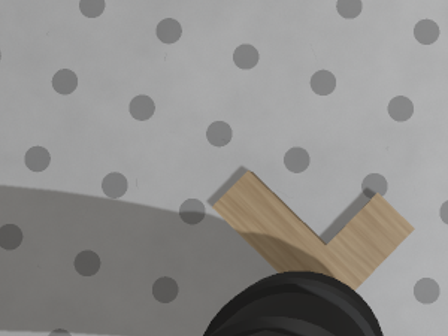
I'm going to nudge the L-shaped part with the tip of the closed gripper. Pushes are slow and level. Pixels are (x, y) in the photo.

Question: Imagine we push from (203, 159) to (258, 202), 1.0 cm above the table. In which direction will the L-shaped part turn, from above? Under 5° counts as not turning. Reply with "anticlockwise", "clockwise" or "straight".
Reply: straight
